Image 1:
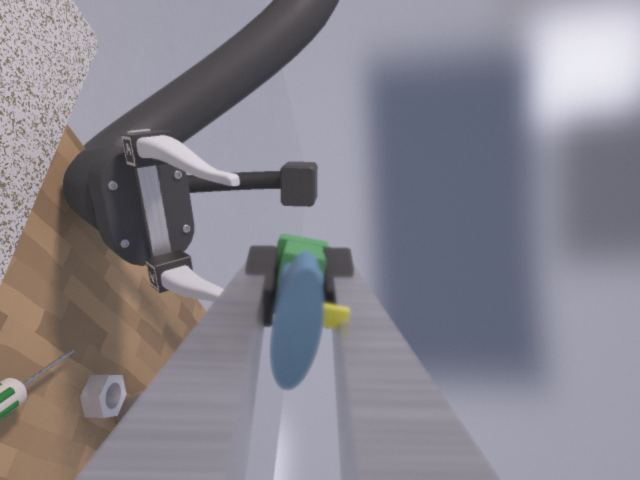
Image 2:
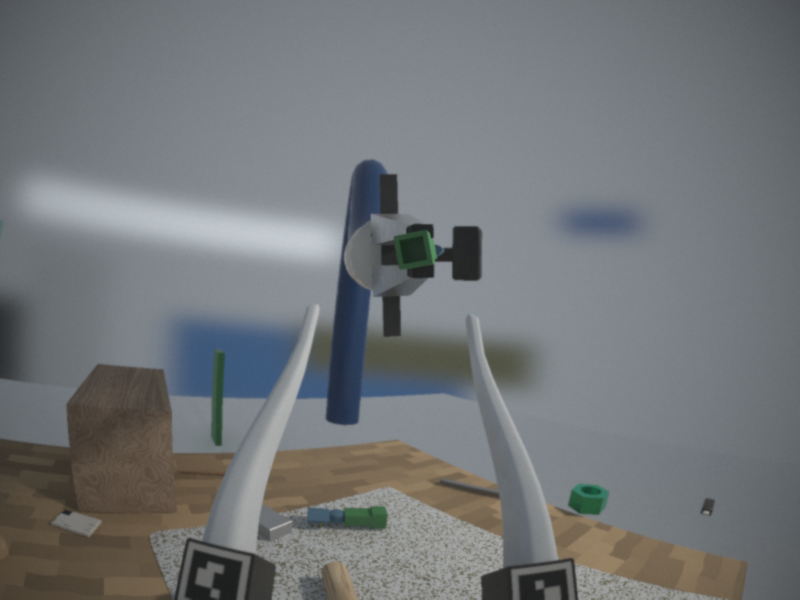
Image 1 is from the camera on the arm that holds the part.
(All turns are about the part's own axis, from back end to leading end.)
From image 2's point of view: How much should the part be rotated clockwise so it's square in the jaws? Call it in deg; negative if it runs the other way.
9.0

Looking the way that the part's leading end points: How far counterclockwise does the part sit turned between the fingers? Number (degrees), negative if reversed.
-9.0

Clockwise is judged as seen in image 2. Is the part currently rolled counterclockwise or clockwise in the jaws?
Counterclockwise

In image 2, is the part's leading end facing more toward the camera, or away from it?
Toward

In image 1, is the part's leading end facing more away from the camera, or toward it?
Away

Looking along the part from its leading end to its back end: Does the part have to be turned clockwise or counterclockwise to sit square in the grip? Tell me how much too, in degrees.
Clockwise, 9.0 deg
